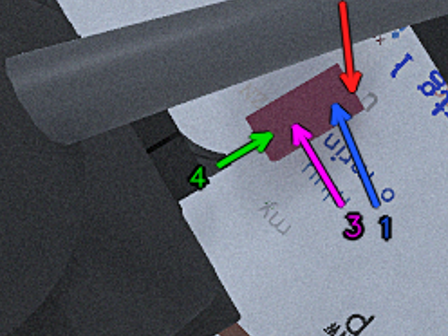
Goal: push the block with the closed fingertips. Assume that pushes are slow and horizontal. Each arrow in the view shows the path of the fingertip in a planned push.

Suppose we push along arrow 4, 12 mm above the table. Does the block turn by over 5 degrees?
No

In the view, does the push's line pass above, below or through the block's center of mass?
Through it

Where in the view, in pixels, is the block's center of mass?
[306, 113]
